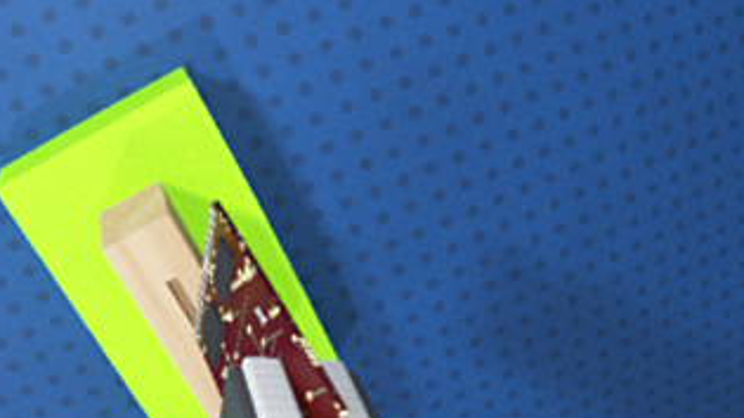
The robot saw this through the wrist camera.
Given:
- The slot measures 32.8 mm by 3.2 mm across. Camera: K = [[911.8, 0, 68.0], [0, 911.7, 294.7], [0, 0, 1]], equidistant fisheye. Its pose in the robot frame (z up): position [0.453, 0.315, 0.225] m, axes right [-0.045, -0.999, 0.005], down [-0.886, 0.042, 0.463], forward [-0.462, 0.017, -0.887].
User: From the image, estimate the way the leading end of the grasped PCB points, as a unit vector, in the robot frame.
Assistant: [0.06, 0.12, -0.99]
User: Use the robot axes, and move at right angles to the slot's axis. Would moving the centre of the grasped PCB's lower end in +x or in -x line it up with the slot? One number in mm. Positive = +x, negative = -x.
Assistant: -27.8
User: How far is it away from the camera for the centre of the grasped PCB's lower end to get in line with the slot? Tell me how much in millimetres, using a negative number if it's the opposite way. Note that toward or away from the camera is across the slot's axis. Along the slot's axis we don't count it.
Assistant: 27.6
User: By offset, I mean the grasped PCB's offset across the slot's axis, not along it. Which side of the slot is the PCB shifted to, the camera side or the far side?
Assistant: The camera side, 27.6 mm.
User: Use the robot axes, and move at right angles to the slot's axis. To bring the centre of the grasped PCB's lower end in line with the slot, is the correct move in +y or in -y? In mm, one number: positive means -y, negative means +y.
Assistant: 3.1
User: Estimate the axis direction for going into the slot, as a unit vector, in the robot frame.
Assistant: [0.00, 0.00, -1.00]
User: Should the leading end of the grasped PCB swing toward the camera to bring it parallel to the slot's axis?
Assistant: No
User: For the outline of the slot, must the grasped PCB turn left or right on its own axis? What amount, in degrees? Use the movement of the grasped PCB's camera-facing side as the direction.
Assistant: Left, 33.8°
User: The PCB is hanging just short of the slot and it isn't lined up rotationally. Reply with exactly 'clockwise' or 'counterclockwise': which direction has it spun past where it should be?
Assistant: clockwise
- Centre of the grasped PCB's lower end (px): [205, 268]
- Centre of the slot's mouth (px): [202, 331]
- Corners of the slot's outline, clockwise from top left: [165, 282], [177, 276], [237, 377], [226, 383]
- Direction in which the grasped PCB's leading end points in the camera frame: [-0.12, -0.50, 0.85]
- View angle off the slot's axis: 31.0°
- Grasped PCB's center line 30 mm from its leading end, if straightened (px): [228, 343]
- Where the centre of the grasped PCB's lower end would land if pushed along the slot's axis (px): [192, 226]
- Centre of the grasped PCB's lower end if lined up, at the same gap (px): [215, 381]
